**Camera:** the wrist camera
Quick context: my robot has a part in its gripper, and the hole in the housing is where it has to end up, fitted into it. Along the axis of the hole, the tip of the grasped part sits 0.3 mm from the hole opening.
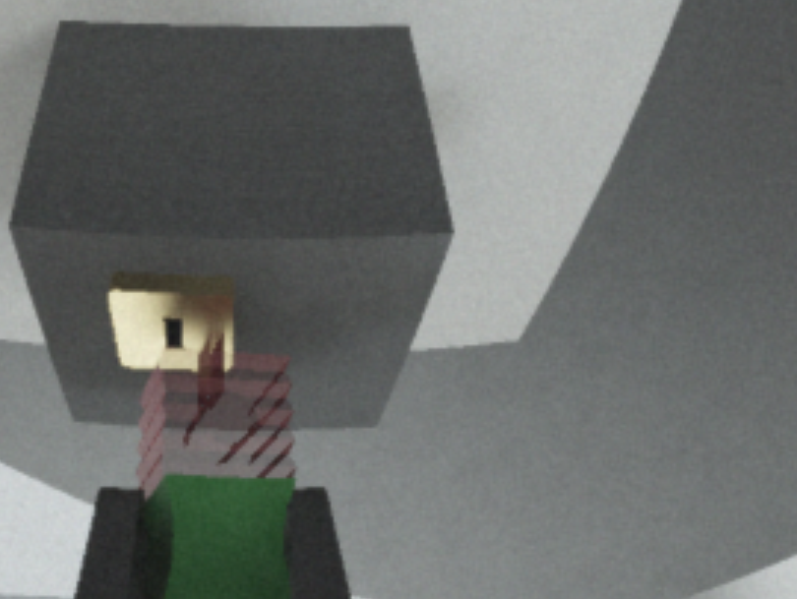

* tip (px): (210, 343)
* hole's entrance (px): (173, 334)
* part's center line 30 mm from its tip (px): (210, 568)
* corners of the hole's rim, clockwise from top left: (164, 318), (180, 319), (182, 349), (167, 349)
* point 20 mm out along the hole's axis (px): (164, 479)
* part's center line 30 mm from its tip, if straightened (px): (202, 566)
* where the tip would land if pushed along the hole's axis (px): (210, 341)

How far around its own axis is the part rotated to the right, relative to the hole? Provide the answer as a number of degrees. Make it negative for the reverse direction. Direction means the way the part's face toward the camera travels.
12.1

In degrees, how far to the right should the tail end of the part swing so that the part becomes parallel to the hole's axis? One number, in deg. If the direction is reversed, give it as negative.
-1.7

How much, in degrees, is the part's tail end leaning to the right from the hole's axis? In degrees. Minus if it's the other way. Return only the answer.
1.7

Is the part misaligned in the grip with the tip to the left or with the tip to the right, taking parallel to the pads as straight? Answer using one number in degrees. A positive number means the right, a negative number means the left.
0.0

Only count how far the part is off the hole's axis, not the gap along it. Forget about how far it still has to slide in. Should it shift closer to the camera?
Yes

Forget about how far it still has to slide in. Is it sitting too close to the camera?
No
